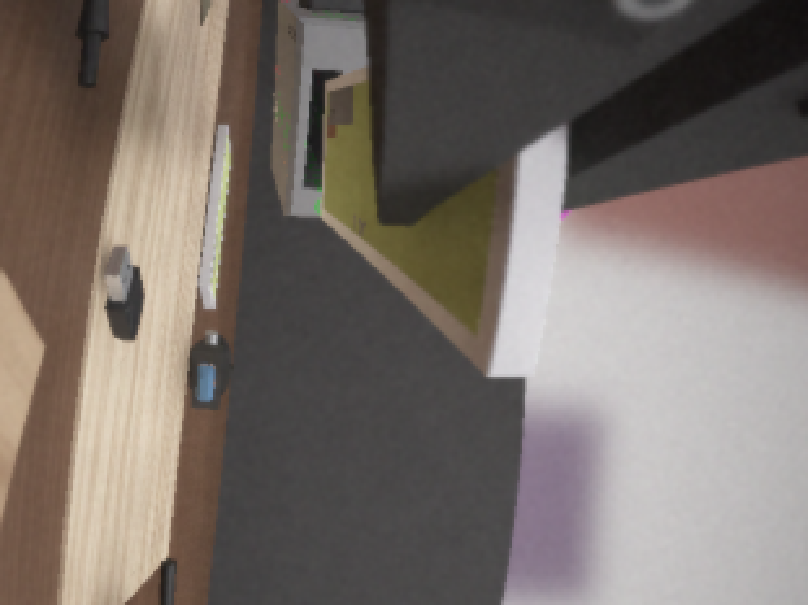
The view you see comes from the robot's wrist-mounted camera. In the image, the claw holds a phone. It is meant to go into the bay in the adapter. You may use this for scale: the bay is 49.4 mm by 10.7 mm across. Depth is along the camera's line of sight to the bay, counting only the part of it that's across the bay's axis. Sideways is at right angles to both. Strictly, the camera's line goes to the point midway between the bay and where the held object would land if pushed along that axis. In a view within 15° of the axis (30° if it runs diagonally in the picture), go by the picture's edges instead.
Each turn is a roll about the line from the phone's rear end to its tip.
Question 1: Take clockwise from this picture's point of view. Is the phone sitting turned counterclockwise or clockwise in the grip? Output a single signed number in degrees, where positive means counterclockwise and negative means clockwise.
-0.6
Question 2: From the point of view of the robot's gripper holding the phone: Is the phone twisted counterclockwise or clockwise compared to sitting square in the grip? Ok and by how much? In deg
Clockwise, 0.6°
